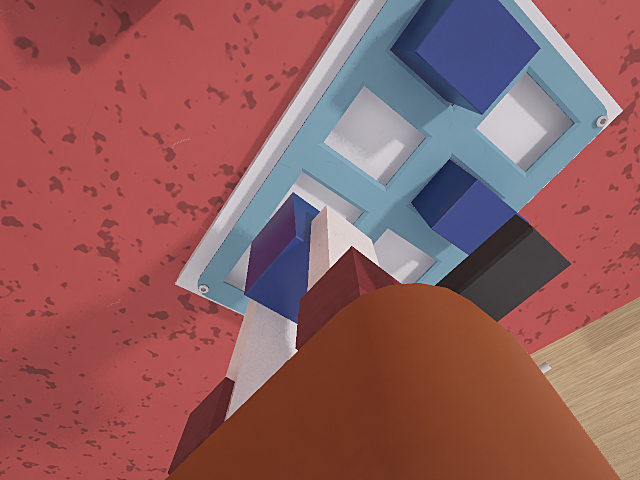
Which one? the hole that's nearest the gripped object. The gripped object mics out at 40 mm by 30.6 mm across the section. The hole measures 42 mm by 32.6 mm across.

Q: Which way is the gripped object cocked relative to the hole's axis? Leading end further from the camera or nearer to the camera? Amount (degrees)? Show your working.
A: If it were straight, the gripped object would be seen about 30° from end-on
It's seen about 30° from end-on
Its tail end leans 30 - 30 = 0°
Final answer: 0°

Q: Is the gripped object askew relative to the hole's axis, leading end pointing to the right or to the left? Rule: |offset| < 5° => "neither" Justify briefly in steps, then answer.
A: Leading end at (307, 240)
10 mm back along its center line: (308, 252)
If it were straight, that would be at (308, 252)
The difference has a component of 0.0 px to the right
At about 2.29 px/mm, that's 0.0 / 2.29 = 0.0 mm
Its tail end leans asin(0.0 / 10) = 0° that way
Final answer: neither

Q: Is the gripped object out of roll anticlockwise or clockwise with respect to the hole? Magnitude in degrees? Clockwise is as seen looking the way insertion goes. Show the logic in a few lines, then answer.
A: Across its leading end, its midline runs from (272, 217) to (338, 262)
Matched to the hole, that would run from (270, 219) to (340, 260)
So it's rolled about 4° clockwise
Final answer: 4° clockwise

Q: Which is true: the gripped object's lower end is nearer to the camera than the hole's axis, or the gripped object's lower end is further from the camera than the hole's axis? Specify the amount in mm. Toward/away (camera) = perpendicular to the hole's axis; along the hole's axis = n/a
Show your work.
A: Leading end at (307, 240), hole at (316, 216)
Gap along the axis ≈ 35.4 mm
Pushed straight in, it lands at (303, 208)
Its miss has a component of 9.6 px nearer to the camera
Scale that way ≈ 1.65 px/mm
Offset = 9.6 / 1.65 = 5.8 mm
Final answer: 5.8 mm nearer
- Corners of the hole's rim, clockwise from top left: (302, 172), (364, 213), (329, 254), (268, 219)
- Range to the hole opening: 19.9 cm
